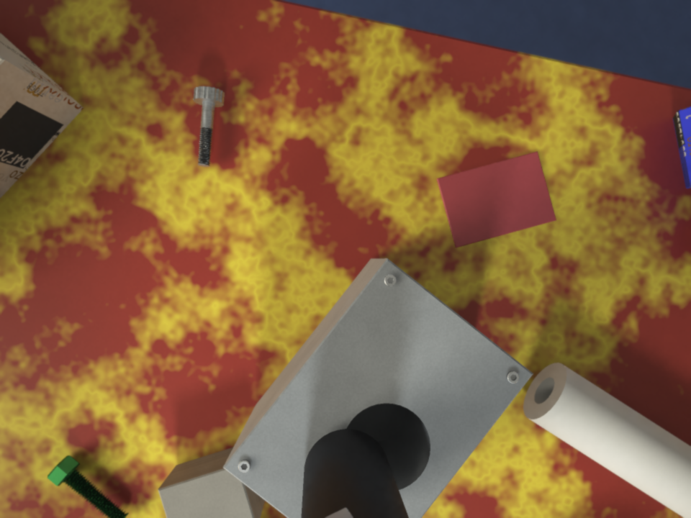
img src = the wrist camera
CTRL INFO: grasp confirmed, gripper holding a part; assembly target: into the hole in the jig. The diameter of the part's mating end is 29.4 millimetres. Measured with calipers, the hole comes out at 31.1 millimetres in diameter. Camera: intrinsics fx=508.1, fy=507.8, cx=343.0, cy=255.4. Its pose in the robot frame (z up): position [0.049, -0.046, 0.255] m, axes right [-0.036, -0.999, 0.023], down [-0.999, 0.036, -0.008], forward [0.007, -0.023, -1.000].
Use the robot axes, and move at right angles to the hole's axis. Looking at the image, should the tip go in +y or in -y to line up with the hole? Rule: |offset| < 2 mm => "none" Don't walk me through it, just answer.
-y
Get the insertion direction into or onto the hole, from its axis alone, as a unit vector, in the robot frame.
[0.00, 0.00, -1.00]
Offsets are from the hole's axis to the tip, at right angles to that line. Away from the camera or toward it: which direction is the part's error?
Away from the camera.
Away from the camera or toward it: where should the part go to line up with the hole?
Toward it
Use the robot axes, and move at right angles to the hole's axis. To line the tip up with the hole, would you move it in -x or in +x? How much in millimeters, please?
+x, 7 mm
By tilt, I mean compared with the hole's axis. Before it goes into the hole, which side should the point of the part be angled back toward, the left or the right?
It should be angled back toward the right.
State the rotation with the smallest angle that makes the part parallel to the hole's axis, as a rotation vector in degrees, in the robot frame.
[-2, -1, 0]
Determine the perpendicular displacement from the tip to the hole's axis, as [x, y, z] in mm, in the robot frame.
[6.7, -14.3, 0.0]
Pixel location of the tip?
(346, 471)
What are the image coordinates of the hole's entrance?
(386, 447)
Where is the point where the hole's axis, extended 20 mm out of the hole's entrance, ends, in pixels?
(393, 471)
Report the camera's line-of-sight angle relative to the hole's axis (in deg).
21.0 degrees
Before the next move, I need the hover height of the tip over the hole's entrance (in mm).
3 mm
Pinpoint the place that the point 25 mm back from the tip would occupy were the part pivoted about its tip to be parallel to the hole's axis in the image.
(349, 507)
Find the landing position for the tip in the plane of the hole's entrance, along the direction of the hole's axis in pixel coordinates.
(346, 468)
